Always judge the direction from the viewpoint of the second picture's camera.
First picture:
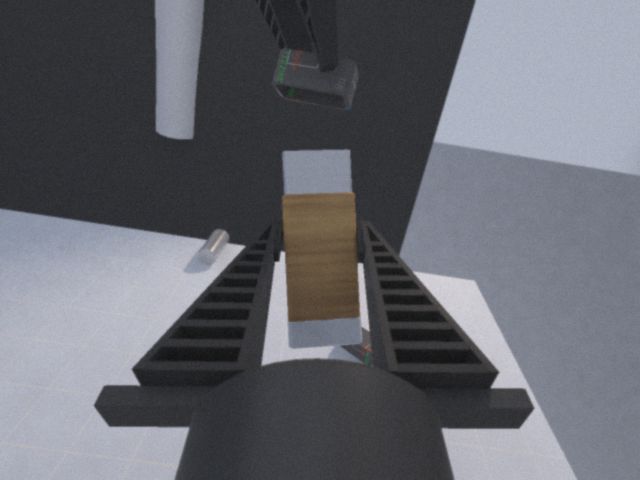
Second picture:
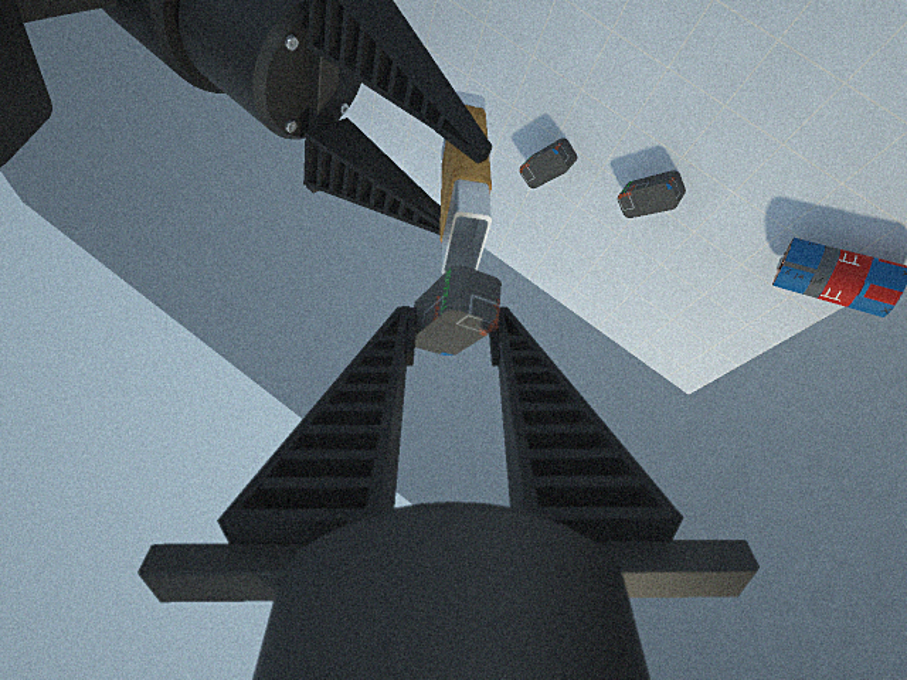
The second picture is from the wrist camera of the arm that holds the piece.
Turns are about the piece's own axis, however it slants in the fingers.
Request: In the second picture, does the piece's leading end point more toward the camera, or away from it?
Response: Away

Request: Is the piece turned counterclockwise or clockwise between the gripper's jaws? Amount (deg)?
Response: Clockwise, 26 degrees

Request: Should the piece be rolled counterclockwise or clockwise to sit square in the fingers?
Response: Counterclockwise
